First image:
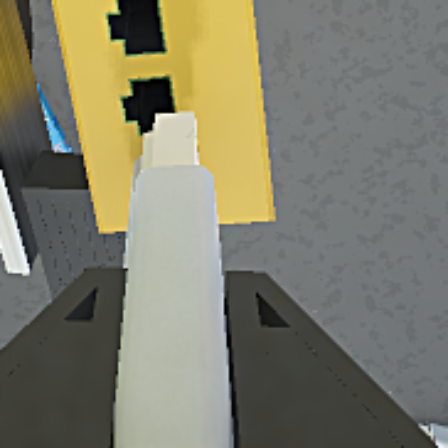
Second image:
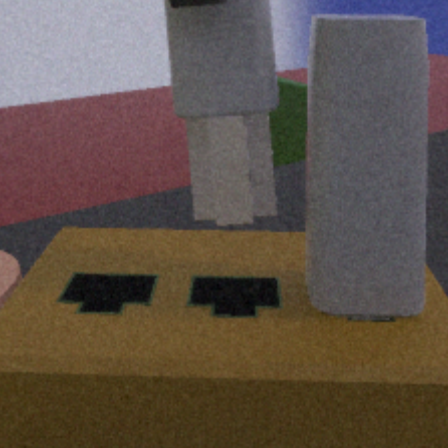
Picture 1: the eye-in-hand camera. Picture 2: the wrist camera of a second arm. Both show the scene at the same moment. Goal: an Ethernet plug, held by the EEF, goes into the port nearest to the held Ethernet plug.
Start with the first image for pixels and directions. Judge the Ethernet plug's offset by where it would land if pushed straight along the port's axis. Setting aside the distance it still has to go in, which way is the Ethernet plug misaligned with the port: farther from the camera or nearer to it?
Nearer
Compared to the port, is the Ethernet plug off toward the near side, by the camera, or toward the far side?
Toward the near side, 1 mm.
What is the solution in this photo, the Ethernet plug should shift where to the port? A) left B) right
A
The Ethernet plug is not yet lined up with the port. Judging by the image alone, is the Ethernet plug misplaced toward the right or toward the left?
Toward the right
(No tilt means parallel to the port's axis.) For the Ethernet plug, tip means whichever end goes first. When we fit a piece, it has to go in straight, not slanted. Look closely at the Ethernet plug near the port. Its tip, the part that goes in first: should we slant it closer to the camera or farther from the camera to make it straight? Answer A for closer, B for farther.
A
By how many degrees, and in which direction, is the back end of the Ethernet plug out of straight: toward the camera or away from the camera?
6°, toward the camera
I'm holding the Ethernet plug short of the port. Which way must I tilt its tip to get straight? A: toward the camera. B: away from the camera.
A
